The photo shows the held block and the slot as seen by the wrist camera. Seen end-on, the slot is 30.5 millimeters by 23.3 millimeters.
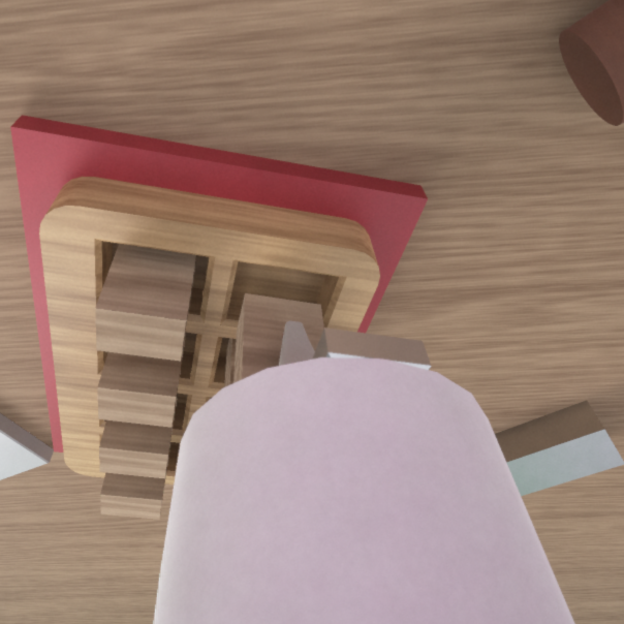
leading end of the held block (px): (277, 317)
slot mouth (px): (280, 302)
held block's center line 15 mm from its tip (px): (278, 354)
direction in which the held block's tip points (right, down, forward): [0.01, -0.65, 0.76]
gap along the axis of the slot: 3.5 mm
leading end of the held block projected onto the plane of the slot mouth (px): (277, 310)
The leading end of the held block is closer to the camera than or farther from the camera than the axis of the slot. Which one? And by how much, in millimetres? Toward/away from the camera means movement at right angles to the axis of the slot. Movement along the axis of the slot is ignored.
farther, 3.3 mm
